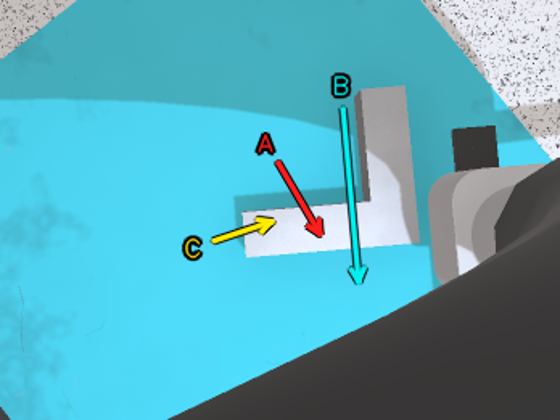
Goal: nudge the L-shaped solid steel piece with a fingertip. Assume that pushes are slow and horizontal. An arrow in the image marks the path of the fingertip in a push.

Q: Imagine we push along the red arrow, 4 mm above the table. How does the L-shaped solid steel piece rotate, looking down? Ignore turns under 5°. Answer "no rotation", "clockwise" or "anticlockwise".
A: anticlockwise
